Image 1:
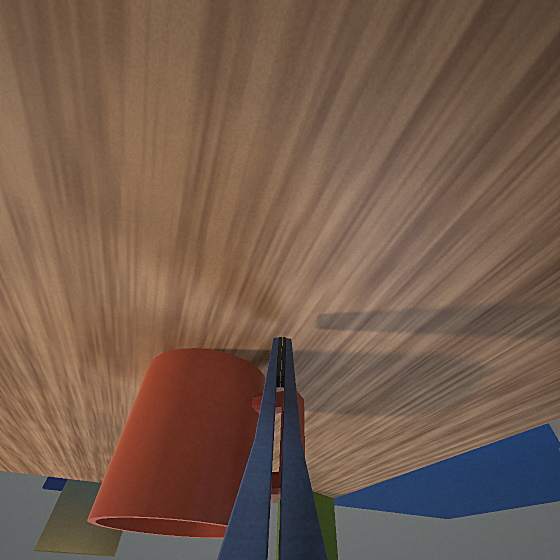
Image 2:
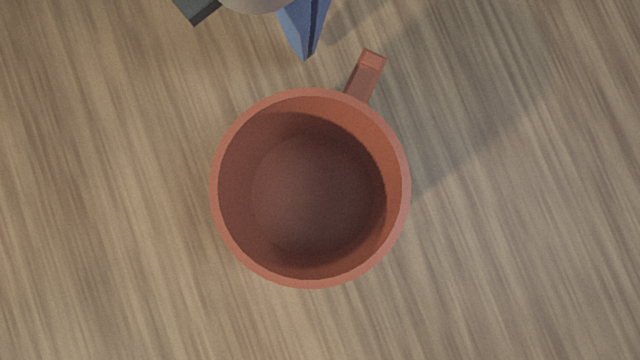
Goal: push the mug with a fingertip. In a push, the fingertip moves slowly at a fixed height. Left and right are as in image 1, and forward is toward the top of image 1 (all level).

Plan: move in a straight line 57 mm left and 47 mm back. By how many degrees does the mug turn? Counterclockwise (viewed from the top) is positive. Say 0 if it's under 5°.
37
